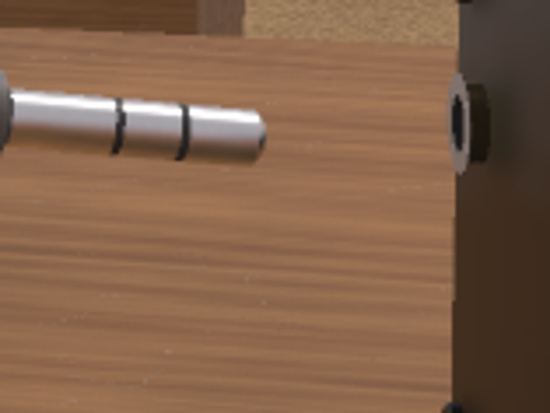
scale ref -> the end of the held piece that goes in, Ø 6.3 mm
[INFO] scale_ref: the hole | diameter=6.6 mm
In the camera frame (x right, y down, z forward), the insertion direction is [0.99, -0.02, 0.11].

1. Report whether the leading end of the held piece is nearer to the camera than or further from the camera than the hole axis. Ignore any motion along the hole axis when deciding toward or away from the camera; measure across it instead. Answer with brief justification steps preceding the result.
Tip at (259, 139), hole at (458, 123)
Gap along the axis ≈ 23.9 mm
Pushed straight in, it lands at (468, 134)
Its miss has a component of 9.4 px nearer to the camera
Scale that way ≈ 2.0 px/mm
Offset = 9.4 / 2.0 = 4.7 mm
Answer: Nearer
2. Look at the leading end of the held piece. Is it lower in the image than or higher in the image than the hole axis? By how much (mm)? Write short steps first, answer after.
Tip at (259, 139), hole at (458, 123)
Gap along the axis ≈ 23.9 mm
Pushed straight in, it lands at (468, 134)
Its miss has a component of 11.5 px toward the bottom of the picture
Scale that way ≈ 8.77 px/mm
Offset = 11.5 / 8.77 = 1.3 mm
Answer: Lower, 1.3 mm
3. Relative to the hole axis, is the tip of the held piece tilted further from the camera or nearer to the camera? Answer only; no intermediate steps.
Further
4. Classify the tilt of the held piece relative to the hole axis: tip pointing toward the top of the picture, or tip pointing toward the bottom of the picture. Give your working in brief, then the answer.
Tip at (259, 139)
20 mm back along its center line: (87, 124)
If it were straight, that would be at (81, 143)
The difference has a component of 18.7 px toward the top of the picture
At about 9.05 px/mm, that's 18.7 / 9.05 = 2.1 mm
Its rear end leans asin(2.1 / 20) = 6° that way, so its tip points toward the bottom of the picture
Answer: Down
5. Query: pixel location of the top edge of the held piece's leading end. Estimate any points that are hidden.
(260, 119)
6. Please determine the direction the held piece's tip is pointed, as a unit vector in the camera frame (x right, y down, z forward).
[0.96, 0.10, 0.26]
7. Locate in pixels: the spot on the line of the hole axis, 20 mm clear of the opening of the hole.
(286, 127)
